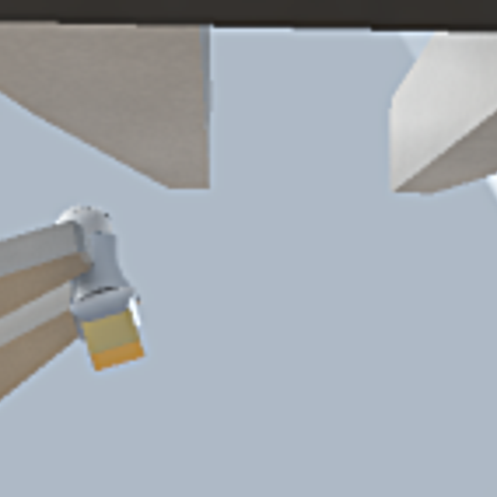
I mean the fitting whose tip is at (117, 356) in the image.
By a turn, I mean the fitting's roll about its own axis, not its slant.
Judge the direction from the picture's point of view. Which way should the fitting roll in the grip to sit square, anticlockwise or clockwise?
Anticlockwise
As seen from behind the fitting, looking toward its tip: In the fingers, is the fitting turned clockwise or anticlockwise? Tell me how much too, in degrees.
15.9° anticlockwise
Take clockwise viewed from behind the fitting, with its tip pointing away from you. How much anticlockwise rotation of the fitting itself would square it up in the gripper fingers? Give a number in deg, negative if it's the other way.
-15.9
